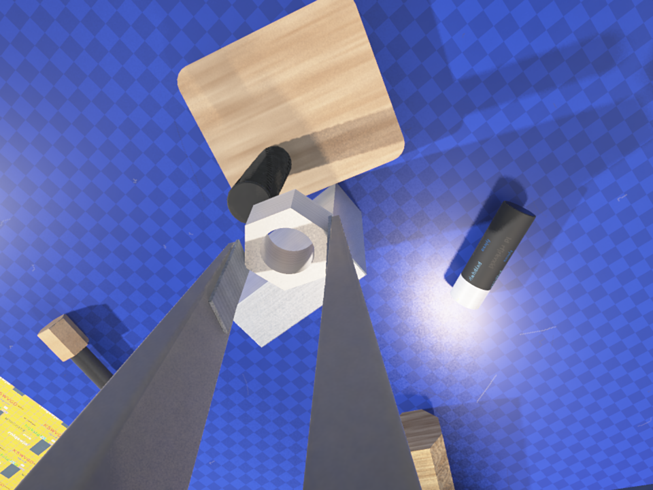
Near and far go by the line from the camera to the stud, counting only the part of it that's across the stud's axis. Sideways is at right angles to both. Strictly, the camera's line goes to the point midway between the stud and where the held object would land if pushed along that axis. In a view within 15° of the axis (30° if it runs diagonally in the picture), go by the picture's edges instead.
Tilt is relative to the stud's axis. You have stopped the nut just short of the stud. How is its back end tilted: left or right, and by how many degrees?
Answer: Right, 3.5°
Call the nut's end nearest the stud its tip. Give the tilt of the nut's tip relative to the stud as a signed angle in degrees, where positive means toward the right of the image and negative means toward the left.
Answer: -3.5°
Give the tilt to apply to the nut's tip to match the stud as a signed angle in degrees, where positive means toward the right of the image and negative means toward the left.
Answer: +3.5°
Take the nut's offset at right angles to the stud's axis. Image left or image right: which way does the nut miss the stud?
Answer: Image right
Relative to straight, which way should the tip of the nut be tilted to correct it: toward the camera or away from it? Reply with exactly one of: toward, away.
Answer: away
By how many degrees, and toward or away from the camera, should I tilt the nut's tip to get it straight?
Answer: 6.6 degrees, away from the camera.
